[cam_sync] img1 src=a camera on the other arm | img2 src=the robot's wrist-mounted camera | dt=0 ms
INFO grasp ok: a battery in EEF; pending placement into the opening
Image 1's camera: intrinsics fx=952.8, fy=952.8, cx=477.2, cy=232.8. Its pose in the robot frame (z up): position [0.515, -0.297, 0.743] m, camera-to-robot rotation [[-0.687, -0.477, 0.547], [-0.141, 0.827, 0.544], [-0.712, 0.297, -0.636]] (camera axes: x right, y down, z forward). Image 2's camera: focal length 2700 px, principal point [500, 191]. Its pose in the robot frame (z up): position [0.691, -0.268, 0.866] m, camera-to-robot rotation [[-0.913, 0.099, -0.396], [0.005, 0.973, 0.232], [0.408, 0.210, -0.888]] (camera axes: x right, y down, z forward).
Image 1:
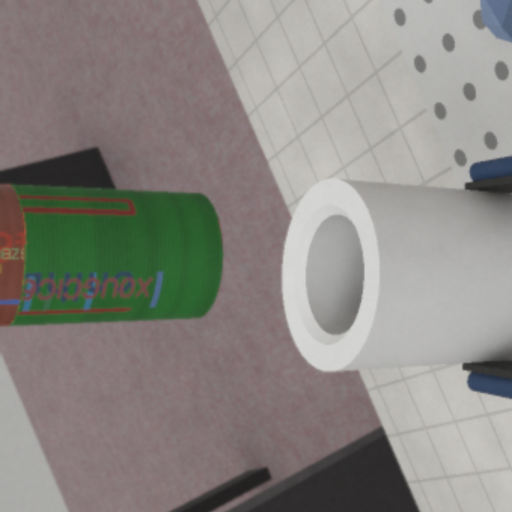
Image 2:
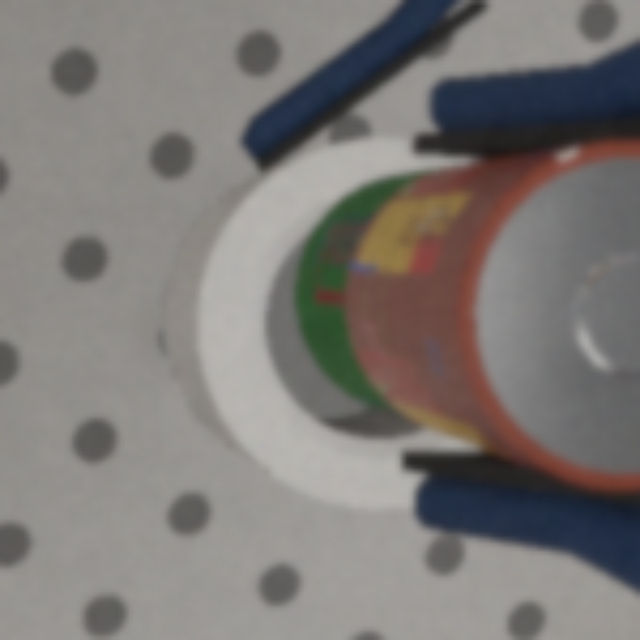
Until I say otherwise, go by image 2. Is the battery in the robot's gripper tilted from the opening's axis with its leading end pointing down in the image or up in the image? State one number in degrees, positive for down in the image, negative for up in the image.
-1

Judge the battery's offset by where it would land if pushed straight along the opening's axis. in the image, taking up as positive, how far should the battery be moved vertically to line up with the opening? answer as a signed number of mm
-2.5 mm

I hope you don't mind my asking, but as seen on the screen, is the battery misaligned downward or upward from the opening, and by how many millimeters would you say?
Upward, 2.5 mm

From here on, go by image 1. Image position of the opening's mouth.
[327, 274]

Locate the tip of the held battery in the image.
[198, 255]

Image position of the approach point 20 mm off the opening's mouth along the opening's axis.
[207, 273]

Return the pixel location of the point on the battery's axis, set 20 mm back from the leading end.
[53, 255]

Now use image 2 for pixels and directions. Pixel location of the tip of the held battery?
[414, 293]

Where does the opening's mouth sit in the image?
[383, 323]

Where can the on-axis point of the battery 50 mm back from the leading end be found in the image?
[565, 309]

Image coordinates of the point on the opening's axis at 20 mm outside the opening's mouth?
[422, 327]

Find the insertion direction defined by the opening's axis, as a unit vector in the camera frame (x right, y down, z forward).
[-0.19, 0.03, 0.98]

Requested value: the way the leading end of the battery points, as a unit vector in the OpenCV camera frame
[-0.20, 0.02, 0.98]

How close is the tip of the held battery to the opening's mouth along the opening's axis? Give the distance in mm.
21.8 mm

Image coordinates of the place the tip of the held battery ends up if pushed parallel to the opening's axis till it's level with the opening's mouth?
[372, 293]

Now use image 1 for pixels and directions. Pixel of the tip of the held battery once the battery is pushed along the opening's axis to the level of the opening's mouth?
[329, 258]
